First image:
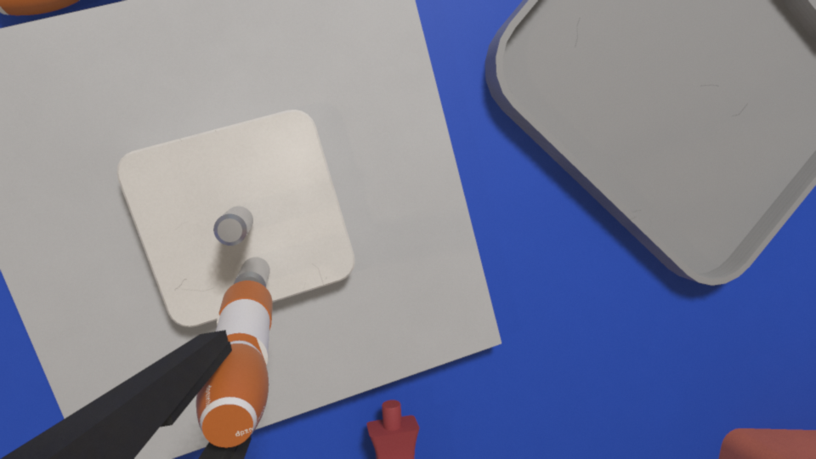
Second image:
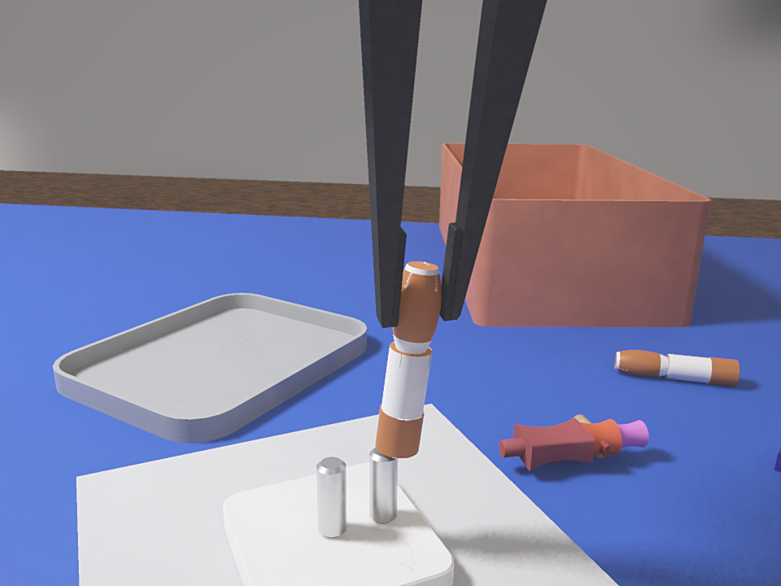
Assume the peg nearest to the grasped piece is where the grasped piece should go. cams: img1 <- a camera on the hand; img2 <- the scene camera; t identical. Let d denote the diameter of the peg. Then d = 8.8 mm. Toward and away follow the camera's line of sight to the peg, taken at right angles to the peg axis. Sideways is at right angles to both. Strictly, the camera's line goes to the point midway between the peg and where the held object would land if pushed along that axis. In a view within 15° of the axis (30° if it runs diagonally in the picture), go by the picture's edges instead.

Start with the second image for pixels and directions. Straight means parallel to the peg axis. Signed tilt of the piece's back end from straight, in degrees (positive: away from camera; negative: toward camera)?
+2°
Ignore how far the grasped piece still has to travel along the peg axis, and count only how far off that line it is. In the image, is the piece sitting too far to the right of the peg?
Yes
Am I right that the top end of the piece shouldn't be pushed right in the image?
Yes
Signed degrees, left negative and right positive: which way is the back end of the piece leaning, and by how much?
+6°
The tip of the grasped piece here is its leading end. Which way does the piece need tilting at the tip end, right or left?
Right
